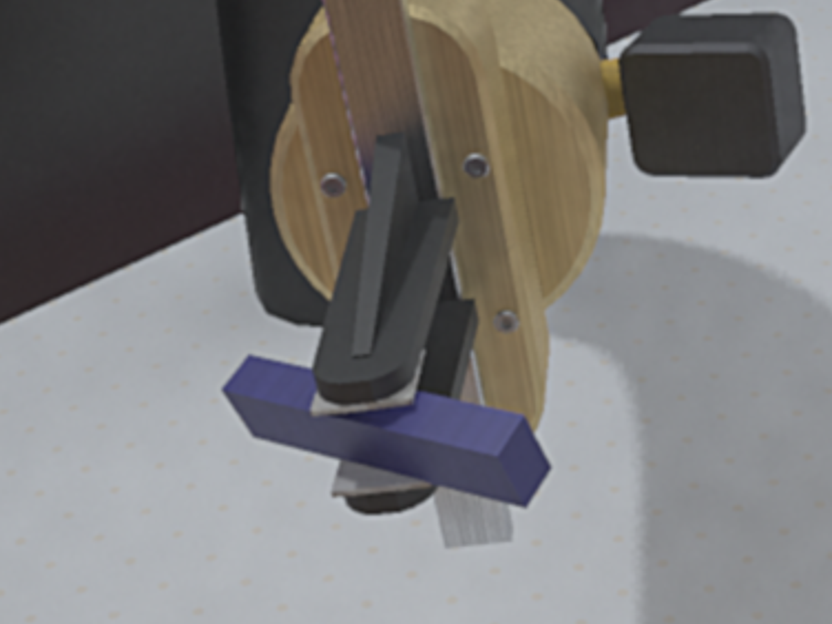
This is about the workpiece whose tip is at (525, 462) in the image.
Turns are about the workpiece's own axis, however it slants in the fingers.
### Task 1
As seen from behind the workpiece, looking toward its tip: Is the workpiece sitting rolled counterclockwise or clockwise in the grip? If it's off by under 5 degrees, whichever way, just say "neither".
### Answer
clockwise
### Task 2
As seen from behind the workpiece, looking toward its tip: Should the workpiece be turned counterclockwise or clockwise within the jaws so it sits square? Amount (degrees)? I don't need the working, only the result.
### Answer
counterclockwise, 19 degrees
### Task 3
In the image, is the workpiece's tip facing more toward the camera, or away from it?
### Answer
toward
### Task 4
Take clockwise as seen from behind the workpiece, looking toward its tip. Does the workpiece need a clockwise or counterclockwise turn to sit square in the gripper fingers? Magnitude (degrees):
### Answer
counterclockwise, 19 degrees
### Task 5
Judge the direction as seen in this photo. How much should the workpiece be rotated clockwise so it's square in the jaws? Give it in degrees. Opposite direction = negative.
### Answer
19
